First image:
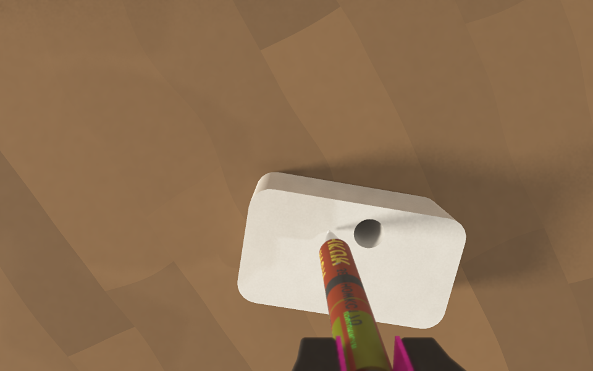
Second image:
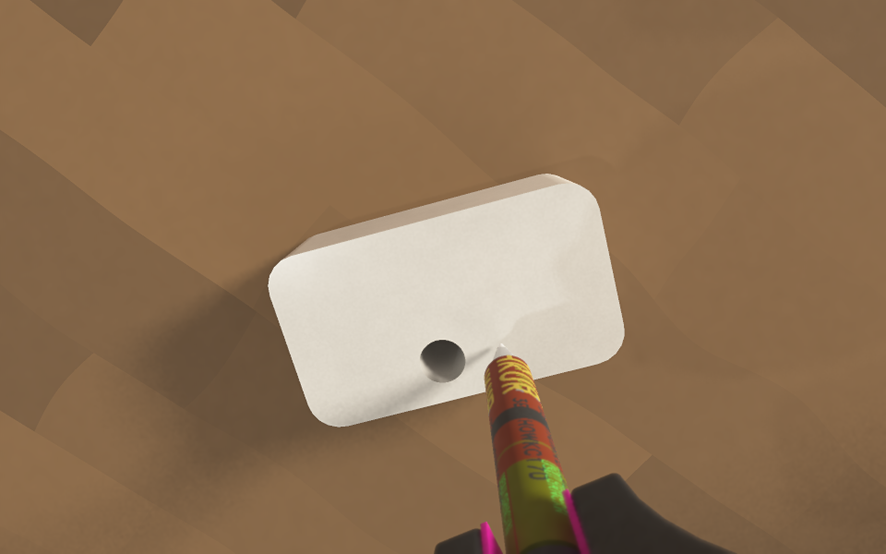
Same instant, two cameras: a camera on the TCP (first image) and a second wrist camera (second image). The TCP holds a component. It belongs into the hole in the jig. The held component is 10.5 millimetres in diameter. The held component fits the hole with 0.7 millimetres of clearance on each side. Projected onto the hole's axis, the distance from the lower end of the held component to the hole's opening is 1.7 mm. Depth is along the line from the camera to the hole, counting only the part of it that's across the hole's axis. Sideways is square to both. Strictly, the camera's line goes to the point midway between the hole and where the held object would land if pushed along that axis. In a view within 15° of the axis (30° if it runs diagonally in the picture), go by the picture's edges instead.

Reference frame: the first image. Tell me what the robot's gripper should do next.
Shift the component 14.0 mm to the right and 7.0 mm away from the viewer. Then push it straight in.
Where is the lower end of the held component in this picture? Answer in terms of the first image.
(329, 231)
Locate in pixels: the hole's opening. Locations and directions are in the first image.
(369, 233)
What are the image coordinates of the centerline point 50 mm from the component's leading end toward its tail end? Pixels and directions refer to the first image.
(346, 299)
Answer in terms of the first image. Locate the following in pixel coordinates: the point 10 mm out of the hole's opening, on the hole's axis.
(374, 243)
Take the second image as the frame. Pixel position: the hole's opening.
(442, 361)
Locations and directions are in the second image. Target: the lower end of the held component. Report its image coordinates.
(500, 345)
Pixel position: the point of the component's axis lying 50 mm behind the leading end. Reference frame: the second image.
(522, 444)
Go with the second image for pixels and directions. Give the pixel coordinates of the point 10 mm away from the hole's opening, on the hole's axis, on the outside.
(442, 376)
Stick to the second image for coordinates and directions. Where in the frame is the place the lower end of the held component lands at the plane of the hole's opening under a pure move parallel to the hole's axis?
(500, 343)
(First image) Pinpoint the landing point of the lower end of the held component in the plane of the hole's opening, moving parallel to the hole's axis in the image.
(328, 229)
